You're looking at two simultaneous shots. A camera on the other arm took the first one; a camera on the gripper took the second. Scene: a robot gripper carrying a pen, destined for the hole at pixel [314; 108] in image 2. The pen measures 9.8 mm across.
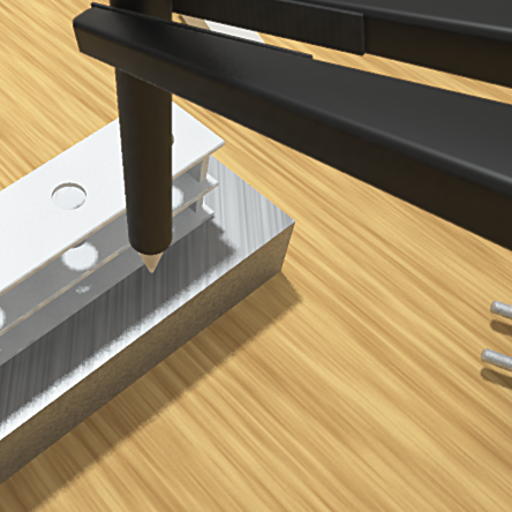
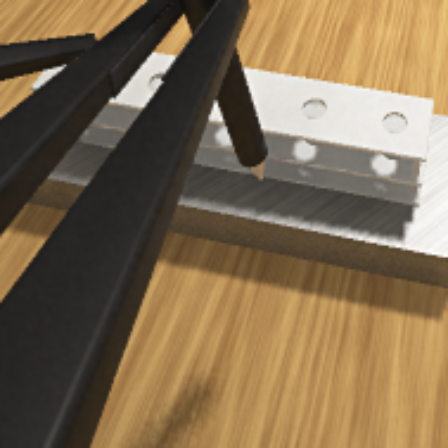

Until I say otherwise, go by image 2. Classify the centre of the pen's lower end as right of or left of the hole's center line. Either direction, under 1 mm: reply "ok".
Left
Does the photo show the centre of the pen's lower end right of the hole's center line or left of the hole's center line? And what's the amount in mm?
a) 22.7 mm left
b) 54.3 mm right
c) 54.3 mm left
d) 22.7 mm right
a
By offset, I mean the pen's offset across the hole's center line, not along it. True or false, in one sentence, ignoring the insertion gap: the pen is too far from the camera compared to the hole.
False, it is not too far from the camera.
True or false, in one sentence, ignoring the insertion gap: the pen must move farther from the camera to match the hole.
True, it must move farther from the camera.
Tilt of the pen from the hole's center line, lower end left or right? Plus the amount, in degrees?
Right, 4°
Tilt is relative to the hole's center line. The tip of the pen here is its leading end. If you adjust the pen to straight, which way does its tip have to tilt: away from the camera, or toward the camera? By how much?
Away from the camera, 2 degrees
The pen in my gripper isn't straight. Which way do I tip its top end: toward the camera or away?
Toward the camera.
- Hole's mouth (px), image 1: (68, 196)
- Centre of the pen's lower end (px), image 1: (151, 271)
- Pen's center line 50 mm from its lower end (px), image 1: (146, 141)
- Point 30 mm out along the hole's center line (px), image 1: (64, 125)
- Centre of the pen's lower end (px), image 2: (261, 178)
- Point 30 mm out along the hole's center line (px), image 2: (311, 62)
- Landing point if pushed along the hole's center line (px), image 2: (265, 202)
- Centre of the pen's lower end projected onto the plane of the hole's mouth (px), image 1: (149, 305)
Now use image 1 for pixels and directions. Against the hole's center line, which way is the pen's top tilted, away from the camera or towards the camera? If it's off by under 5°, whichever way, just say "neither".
neither
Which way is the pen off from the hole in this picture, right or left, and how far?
Right, 21.5 mm
